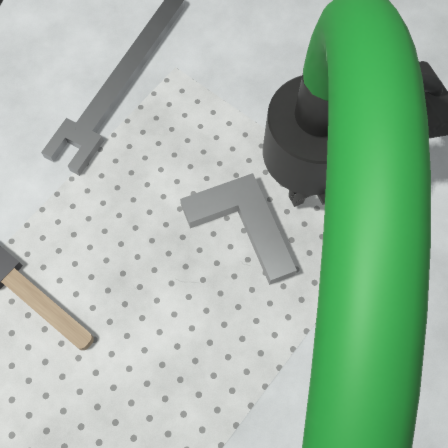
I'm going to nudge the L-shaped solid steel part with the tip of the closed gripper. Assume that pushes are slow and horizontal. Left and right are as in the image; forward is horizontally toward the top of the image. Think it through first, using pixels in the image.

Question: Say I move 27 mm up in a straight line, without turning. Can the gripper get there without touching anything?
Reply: Path of the gripper's tip: (295, 199) to (298, 189)
Height above the table: 9 mm to 35 mm
Nothing is in the way.
Answer: Yes
